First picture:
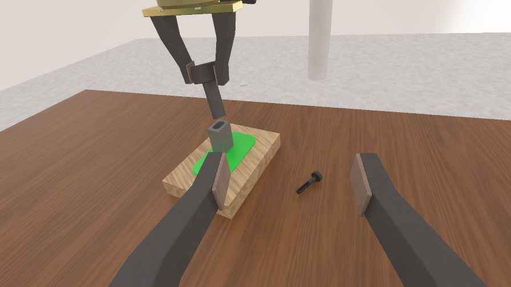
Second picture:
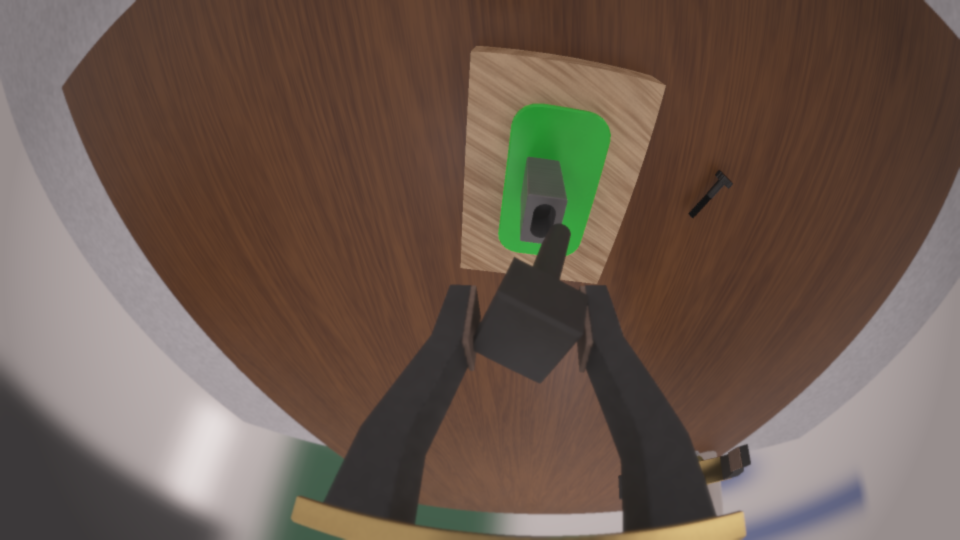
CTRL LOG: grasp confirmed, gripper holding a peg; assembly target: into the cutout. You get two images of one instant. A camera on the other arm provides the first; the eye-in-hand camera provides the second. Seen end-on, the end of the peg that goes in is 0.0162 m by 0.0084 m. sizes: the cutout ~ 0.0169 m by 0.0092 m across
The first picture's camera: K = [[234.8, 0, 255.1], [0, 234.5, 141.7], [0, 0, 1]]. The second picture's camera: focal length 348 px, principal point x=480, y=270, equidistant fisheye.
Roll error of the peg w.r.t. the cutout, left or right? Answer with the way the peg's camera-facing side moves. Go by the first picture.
left

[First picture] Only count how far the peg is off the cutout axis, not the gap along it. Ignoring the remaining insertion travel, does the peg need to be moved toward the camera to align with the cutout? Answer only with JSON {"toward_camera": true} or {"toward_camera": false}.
{"toward_camera": false}

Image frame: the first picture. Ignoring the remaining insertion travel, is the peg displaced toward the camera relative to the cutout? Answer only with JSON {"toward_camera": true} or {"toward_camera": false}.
{"toward_camera": true}

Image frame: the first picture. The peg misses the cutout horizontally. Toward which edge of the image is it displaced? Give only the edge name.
right

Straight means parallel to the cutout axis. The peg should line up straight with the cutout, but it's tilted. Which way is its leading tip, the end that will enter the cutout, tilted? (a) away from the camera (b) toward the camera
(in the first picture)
b

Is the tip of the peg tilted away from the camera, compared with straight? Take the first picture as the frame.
No

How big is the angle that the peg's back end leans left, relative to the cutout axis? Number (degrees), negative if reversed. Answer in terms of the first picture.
5

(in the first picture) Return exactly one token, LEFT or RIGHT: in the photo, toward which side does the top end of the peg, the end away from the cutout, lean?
LEFT

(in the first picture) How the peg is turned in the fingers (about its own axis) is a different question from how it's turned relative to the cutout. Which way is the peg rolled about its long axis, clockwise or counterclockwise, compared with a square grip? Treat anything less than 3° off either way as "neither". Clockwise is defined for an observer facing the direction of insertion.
clockwise
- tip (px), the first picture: x=219, y=116
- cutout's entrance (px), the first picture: x=218, y=125
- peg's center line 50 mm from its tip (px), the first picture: x=205, y=70
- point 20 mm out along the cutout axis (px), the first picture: x=215, y=109
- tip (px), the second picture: x=555, y=241
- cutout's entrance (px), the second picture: x=542, y=221
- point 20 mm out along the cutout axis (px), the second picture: x=544, y=254
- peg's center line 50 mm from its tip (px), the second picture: x=526, y=327
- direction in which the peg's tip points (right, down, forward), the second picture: [0.33, -0.51, 0.79]
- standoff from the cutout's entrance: 11.8 mm
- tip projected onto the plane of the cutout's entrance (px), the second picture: x=553, y=223
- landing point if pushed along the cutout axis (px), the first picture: x=221, y=125
